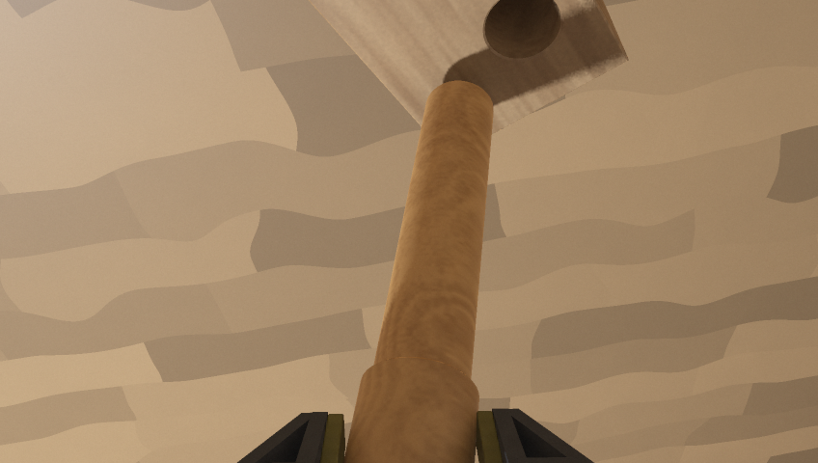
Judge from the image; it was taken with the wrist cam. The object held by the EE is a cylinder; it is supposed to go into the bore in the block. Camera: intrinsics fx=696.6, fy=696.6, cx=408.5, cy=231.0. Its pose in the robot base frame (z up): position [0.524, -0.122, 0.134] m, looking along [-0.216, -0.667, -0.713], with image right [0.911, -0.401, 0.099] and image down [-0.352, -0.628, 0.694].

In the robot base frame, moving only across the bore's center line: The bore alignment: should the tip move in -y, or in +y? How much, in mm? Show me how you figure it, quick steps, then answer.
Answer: Move right ≈ 14.9 mm, along [0.98, -0.17, 0.08]
Move away from the camera ≈ -10.5 mm, along [-0.17, -0.99, -0.03]
y: 14.9 × -0.17 + -10.5 × -0.99 = 7.9 mm
Answer: +y, 7.9 mm
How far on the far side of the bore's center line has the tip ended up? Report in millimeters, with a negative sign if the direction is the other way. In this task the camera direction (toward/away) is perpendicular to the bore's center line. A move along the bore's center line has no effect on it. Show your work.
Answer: Tip at [459, 109], bore at [523, 26]
Gap along the axis ≈ 7.1 mm
Pushed straight in, it lands at [456, 88]
Its miss has a component of 45.3 px away from the camera
Scale that way ≈ 4.3 px/mm
Offset = 45.3 / 4.3 = 10.5 mm
Answer: +10.5
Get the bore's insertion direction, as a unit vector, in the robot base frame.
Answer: [0.08, 0.02, -1.00]
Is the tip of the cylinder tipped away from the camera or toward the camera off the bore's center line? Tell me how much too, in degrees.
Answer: Away, 3 degrees
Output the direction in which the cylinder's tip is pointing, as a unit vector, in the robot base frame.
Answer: [0.22, -0.07, -0.97]
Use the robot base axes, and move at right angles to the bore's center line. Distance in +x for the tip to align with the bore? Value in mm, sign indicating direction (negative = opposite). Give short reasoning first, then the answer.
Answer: Move right ≈ 14.9 mm, along [0.98, -0.17, 0.08]
Move away from the camera ≈ -10.5 mm, along [-0.17, -0.99, -0.03]
x: 14.9 × 0.98 + -10.5 × -0.17 = 16.4 mm
Answer: +16.4
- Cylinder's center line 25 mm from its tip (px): [447, 195]
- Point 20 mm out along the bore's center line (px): [539, 89]
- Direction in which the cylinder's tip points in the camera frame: [0.13, -0.71, 0.69]
